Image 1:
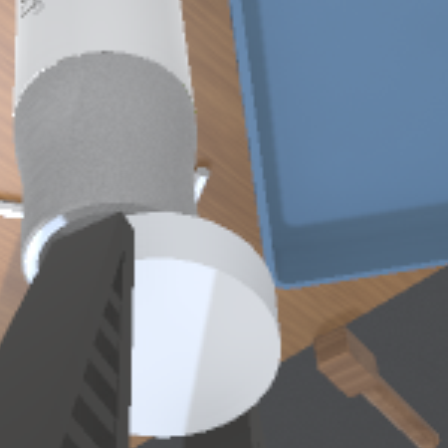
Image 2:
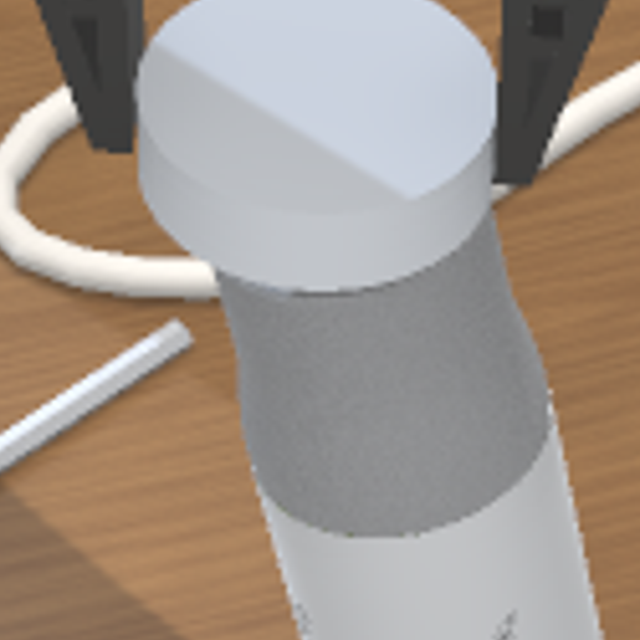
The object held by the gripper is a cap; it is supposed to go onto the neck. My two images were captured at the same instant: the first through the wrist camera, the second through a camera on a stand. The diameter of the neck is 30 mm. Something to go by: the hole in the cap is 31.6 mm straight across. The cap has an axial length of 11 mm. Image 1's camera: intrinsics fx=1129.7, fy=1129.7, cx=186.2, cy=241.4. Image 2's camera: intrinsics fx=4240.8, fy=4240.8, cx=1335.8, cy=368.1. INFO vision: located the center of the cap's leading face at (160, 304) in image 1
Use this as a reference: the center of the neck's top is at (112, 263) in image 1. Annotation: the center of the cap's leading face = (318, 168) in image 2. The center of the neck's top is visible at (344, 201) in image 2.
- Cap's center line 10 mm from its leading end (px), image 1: (159, 348)
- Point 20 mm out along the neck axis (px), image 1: (117, 361)
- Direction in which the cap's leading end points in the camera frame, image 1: [0.00, -0.61, 0.79]
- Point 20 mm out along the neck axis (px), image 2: (309, 61)
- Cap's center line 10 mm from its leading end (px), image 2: (319, 97)
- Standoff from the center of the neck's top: 12.7 mm
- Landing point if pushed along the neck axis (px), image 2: (340, 256)
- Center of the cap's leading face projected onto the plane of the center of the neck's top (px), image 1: (155, 243)
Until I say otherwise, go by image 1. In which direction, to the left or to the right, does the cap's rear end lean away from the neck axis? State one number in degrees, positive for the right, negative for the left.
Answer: -4
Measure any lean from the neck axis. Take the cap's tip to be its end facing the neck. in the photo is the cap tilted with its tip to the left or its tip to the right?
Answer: right
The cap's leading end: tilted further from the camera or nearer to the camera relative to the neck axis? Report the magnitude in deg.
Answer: Further, 10°
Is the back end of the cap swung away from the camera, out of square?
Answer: No
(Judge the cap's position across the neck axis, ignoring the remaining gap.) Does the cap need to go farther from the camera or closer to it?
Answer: Farther from the camera, by 4.1 mm.
